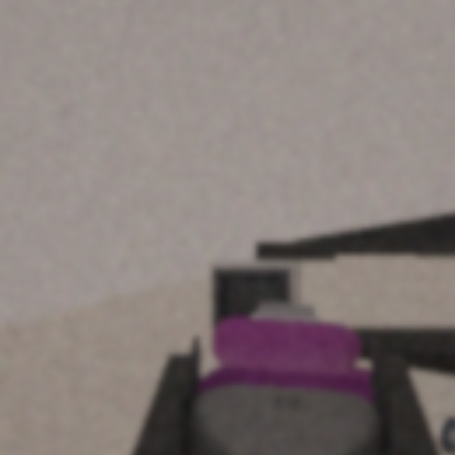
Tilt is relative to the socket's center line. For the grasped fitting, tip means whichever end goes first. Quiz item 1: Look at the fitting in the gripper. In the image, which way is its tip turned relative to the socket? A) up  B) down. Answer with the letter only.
A

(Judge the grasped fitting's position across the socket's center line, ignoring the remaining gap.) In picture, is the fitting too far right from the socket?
Yes

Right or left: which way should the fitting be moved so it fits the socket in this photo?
left

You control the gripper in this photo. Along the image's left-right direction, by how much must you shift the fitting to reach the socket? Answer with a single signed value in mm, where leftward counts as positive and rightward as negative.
+7.3 mm

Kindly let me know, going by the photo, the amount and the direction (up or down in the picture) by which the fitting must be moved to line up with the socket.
Up, 3.2 mm

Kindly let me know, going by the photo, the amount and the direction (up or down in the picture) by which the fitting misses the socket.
Down, 3.2 mm
